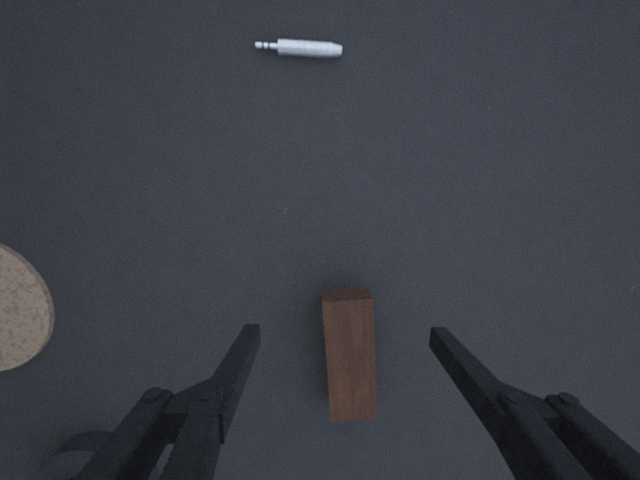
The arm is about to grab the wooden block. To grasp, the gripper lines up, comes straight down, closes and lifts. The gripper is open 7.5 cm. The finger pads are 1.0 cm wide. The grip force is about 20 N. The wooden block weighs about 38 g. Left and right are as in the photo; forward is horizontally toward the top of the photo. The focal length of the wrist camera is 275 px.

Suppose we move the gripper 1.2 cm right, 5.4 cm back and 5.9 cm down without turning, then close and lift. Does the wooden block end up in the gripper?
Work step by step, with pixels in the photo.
Open fingertips: (298, 361) and (406, 362)
Their height above the table: 1.8 cm
Way in: clear.
The fingers overlap it by 0.3 cm from their tips.
Width at the pads: 3.3 cm
Once gripped, the pads press on it about 5° from head-on.
Weight: about 38 g
Center of mass: (349, 353), 0.1 cm horizontally from the middle of where it's gripped
The pads can hold that.
Answer: Yes.

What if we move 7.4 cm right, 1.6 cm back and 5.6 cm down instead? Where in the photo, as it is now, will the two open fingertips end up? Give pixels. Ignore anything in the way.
(392, 310) and (506, 311)

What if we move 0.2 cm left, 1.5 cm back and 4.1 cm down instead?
(272, 321) and (397, 322)
